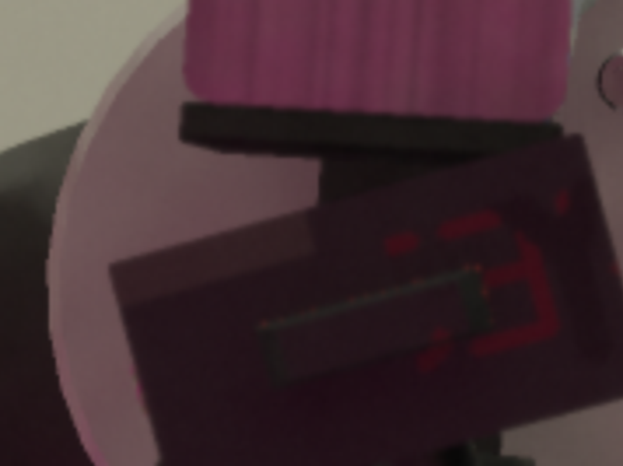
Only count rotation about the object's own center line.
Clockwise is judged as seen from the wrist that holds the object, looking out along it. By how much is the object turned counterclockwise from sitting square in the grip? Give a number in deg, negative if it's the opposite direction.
-19
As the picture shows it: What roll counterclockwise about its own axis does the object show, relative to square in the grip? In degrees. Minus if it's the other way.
19
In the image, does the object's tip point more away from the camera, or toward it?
Toward
